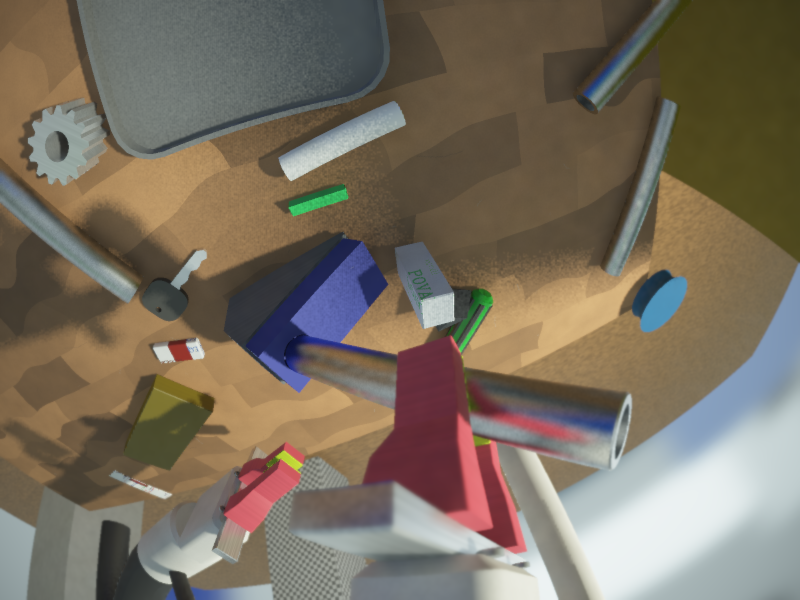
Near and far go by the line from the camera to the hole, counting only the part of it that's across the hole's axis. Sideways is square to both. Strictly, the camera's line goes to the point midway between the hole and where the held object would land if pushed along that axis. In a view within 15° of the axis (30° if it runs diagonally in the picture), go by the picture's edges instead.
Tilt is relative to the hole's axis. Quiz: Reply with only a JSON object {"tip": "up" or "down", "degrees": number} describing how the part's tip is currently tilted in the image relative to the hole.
{"tip": "down", "degrees": 8}

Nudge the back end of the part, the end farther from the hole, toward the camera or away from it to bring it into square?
Away from it

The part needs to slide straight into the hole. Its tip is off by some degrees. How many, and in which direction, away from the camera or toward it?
9 degrees, away from the camera.

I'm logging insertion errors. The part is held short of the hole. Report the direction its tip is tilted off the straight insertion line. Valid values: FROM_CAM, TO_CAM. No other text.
FROM_CAM
